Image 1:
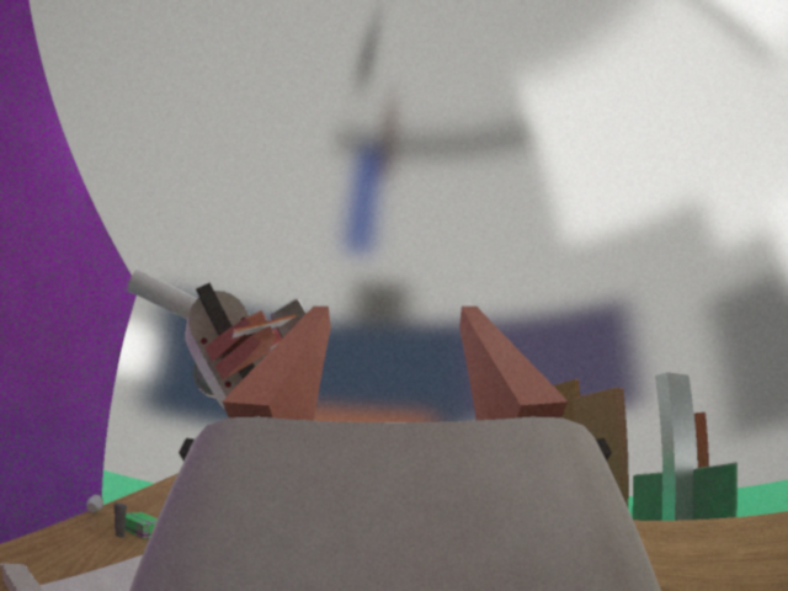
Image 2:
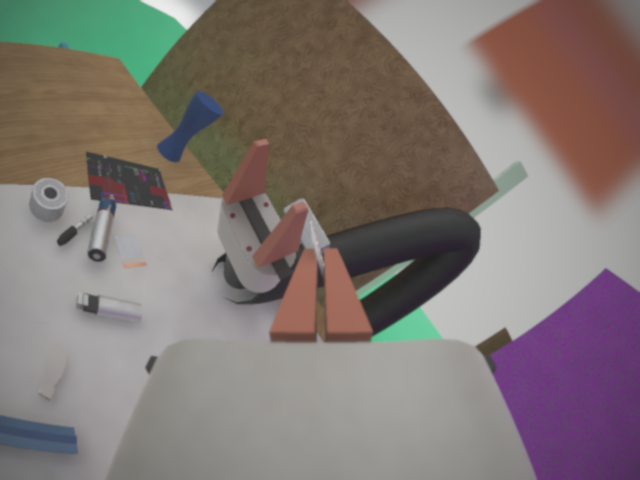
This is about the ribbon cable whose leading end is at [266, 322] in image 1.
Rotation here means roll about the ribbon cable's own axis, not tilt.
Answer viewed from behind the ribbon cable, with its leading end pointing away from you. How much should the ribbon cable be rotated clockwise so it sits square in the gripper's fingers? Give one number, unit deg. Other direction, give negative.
14

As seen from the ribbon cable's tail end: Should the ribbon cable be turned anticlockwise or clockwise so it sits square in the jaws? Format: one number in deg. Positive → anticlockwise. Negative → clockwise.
-14

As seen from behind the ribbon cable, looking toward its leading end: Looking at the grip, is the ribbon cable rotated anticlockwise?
yes
